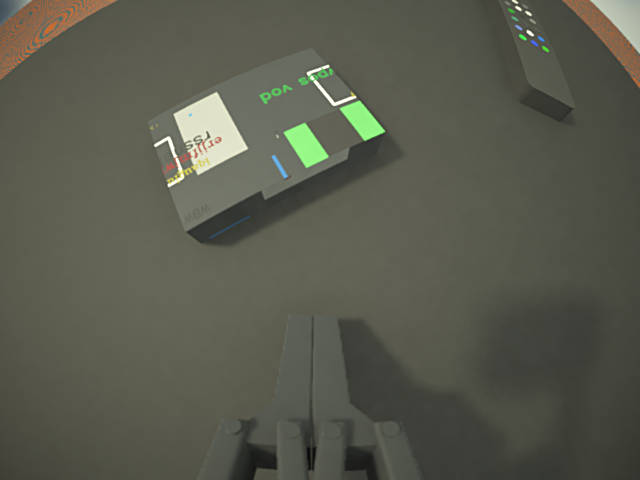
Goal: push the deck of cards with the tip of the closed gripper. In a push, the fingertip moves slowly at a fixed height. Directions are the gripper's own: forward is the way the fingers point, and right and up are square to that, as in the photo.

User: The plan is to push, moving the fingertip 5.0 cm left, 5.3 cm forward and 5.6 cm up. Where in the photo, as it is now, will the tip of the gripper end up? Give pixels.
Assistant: (212, 161)

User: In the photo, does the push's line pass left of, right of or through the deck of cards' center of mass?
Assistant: Left of it

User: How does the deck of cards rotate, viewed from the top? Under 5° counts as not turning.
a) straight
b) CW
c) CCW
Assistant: b
